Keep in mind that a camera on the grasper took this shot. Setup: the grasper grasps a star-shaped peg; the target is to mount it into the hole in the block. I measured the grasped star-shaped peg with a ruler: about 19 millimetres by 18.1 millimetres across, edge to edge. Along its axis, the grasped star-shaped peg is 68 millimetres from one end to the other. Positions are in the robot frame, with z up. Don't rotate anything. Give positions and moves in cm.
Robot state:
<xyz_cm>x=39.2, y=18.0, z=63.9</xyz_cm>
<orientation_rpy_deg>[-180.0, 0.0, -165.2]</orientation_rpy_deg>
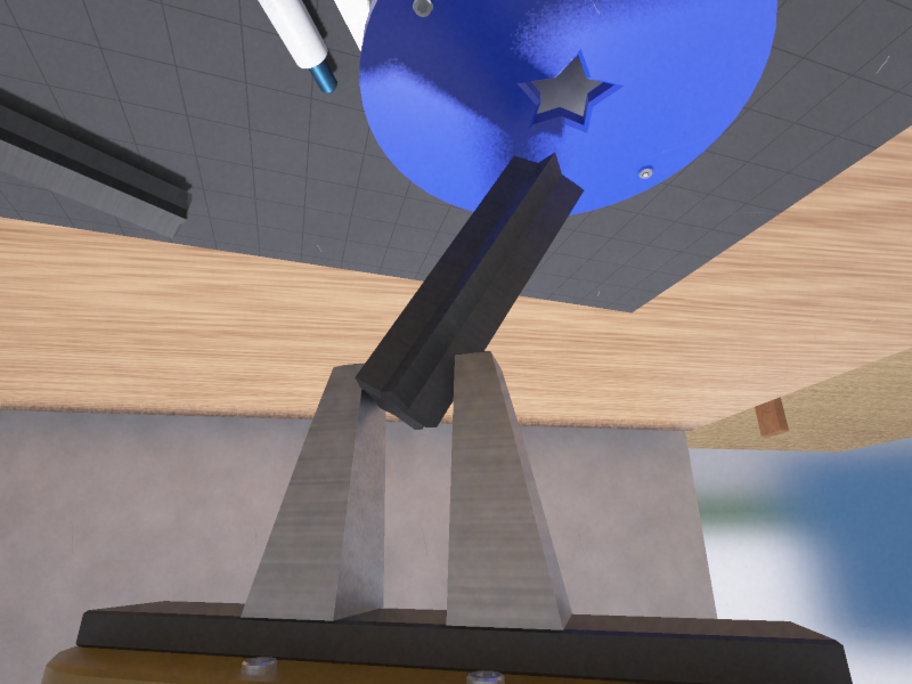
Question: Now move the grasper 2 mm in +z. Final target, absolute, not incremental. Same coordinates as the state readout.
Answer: x=39.2, y=18.0, z=64.1
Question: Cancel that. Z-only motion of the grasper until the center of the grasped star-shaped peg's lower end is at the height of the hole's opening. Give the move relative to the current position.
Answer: x=0.0, y=0.0, z=-1.4
